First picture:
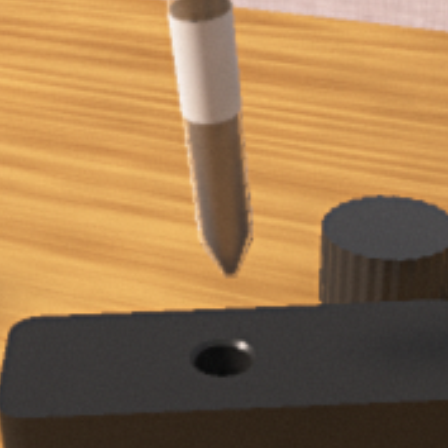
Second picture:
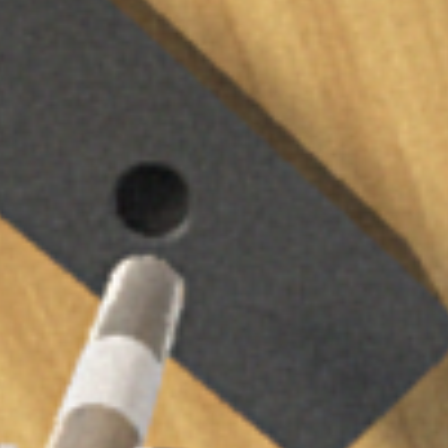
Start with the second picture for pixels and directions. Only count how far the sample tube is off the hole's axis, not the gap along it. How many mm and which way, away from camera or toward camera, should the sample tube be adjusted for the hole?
3 mm toward the camera.
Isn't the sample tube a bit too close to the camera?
No
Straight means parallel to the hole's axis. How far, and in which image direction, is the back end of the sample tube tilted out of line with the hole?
9° to the left
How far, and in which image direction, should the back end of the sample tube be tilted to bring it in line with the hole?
9° to the right
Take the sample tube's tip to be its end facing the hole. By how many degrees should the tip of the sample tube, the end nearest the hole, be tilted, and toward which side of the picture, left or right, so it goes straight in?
9° to the left
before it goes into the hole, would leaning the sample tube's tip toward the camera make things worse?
yes
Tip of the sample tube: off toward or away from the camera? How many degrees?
Toward, 2°
